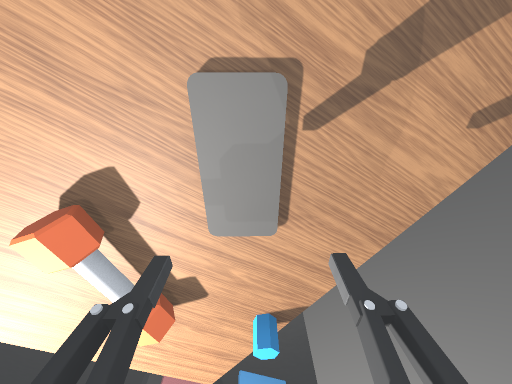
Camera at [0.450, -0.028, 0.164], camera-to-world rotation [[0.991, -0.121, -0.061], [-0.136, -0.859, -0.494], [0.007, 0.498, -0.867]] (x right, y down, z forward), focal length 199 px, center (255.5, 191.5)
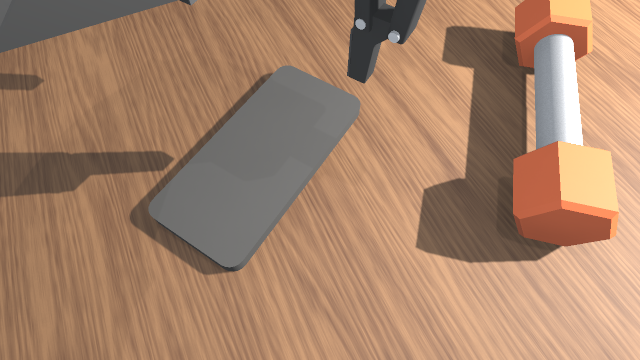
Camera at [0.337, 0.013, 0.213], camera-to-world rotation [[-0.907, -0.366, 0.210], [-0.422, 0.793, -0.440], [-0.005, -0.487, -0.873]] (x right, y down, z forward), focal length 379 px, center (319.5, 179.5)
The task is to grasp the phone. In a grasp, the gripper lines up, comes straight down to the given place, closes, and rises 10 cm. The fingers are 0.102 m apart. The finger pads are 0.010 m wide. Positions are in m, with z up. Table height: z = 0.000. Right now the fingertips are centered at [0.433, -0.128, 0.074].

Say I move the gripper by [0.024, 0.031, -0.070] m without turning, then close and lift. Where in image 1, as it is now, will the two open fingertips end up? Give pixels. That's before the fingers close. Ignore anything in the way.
[214, 169] and [332, 167]

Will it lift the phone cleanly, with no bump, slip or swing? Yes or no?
No

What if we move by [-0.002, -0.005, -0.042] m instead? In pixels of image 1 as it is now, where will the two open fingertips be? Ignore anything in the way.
[188, 224] and [309, 223]

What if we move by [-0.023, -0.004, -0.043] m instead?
[165, 225] and [285, 224]

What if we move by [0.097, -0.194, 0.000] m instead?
[317, 373] and [410, 372]

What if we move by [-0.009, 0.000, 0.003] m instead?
[156, 266] and [317, 264]
